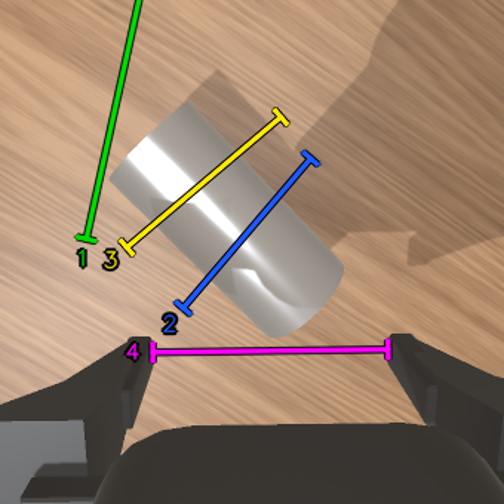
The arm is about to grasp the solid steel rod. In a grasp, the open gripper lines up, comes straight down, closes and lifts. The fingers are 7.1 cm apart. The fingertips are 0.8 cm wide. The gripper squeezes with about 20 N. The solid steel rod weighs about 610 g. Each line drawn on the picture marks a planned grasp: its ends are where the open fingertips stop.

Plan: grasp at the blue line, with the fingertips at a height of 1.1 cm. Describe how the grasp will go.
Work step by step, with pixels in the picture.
Open fingertips: [183, 308] and [310, 158]
Way in: clear.
The fingers overlap it by 2.6 cm from their tips.
Width at the pads: 3.7 cm
Once gripped, the pads press on it about 5° from head-on.
Weight: about 610 g
Center of mass: [228, 222], 0.8 cm horizontally from the middle of where it's gripped
The pads can hold that.
Answer: It's held firmly, and lifts cleanly.
